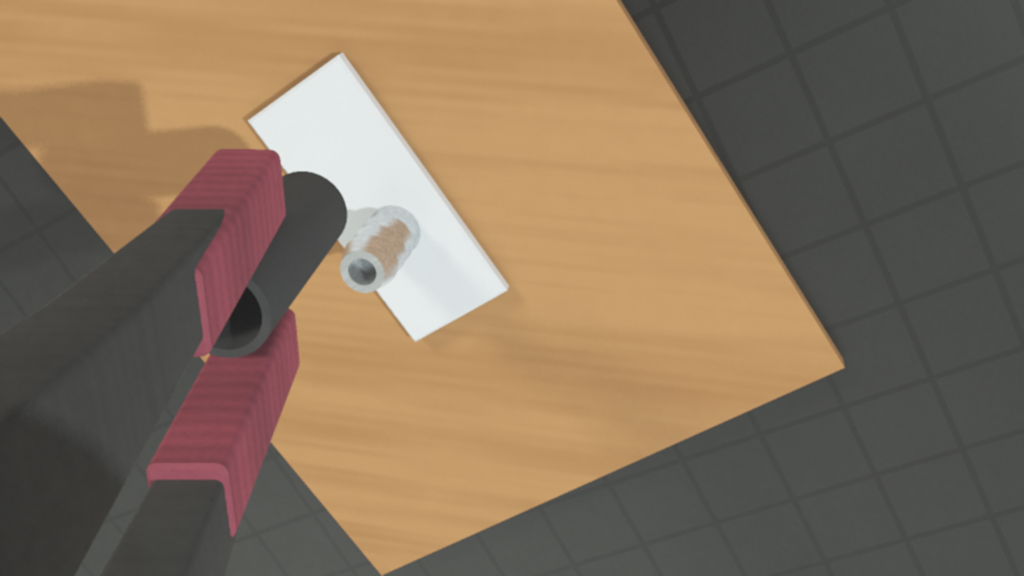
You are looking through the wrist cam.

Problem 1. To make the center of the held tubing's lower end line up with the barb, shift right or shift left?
right
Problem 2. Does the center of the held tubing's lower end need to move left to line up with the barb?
no
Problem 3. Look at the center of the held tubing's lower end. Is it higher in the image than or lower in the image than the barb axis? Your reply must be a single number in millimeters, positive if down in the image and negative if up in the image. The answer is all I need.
-16.2
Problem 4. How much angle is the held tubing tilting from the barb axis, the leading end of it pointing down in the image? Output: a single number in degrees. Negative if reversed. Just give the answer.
1
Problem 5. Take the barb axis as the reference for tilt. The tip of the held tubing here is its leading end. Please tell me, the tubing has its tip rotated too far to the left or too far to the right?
Too far to the left.
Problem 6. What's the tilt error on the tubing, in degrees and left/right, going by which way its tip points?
4° left
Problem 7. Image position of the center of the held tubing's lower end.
(307, 209)
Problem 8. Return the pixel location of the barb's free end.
(362, 271)
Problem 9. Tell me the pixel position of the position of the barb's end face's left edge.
(340, 270)
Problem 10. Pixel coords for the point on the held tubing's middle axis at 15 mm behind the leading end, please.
(277, 244)
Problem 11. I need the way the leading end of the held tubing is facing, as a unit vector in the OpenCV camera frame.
[0.12, -0.42, 0.90]
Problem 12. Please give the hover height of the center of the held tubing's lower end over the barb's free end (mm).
12.1
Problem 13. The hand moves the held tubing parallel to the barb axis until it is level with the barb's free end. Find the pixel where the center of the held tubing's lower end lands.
(333, 184)
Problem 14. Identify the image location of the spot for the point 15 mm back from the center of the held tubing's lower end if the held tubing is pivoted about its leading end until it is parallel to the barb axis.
(270, 245)
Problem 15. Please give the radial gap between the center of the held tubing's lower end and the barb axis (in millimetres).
16.7
